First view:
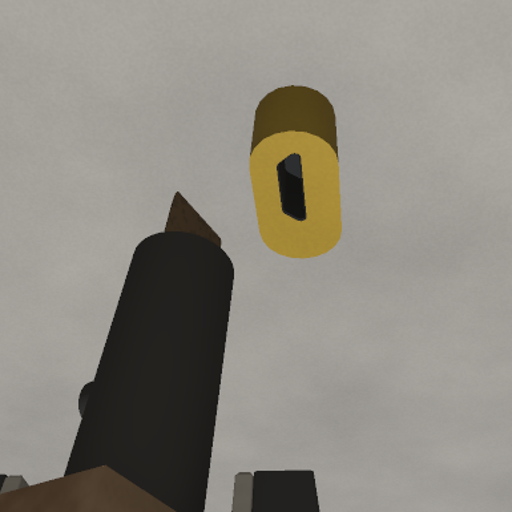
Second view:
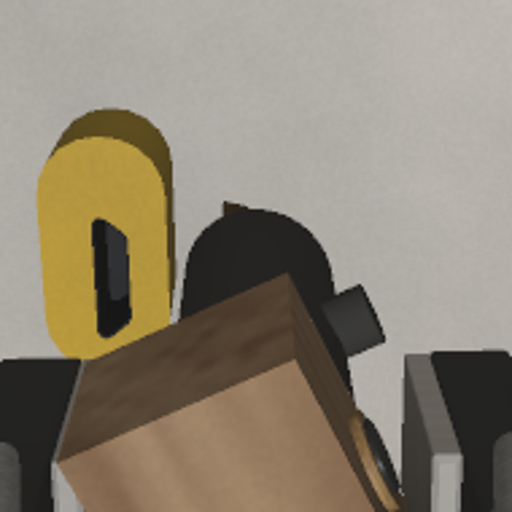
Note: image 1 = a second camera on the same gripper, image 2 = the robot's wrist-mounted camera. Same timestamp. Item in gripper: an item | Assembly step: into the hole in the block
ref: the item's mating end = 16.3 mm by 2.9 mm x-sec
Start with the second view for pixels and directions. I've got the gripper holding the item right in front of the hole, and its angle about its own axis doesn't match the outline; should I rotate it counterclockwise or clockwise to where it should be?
Rotate it 24.9° clockwise.

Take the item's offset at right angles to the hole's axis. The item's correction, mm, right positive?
-19.4 mm

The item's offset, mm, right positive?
19.4 mm

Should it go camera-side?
No.

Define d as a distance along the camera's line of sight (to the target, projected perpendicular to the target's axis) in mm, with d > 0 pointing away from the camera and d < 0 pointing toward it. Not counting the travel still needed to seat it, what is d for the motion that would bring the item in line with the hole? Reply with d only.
8.4

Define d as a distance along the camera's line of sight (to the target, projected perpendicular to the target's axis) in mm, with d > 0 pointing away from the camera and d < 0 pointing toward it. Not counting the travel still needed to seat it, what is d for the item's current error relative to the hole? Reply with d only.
-8.4
